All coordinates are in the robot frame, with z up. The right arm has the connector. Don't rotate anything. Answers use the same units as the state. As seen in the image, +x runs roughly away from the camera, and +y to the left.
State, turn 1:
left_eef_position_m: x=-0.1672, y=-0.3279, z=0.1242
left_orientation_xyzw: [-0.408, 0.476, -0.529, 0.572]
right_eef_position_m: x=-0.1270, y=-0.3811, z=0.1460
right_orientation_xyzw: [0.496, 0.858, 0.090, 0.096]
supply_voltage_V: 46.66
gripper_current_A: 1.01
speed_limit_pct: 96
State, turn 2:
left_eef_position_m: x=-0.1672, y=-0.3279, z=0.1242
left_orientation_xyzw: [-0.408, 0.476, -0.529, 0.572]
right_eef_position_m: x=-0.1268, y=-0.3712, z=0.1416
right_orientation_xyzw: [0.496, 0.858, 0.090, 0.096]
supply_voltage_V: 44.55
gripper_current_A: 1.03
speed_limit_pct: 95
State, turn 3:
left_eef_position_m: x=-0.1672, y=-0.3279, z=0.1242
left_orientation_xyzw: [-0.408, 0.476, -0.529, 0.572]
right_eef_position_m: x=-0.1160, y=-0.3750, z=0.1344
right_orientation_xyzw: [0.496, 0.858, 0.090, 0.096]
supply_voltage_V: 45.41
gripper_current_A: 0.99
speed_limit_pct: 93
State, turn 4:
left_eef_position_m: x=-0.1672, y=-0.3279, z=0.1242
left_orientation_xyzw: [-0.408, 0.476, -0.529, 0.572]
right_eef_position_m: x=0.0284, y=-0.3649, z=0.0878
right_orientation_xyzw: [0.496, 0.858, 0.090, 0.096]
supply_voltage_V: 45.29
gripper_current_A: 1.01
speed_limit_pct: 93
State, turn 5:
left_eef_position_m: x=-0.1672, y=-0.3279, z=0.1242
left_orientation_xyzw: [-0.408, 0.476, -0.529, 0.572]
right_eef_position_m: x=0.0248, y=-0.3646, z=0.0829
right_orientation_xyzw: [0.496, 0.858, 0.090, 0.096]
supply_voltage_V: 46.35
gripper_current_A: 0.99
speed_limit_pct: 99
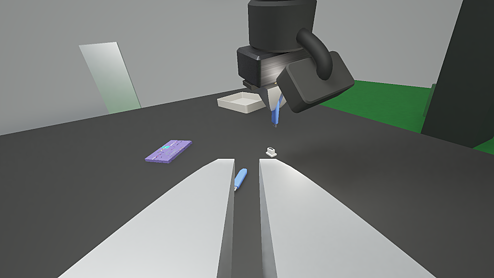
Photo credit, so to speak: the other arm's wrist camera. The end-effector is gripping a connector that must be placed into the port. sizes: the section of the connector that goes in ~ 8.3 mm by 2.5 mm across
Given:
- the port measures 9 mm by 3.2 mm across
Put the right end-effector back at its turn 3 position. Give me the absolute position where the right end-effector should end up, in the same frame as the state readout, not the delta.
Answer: x=-0.1160, y=-0.3750, z=0.1344
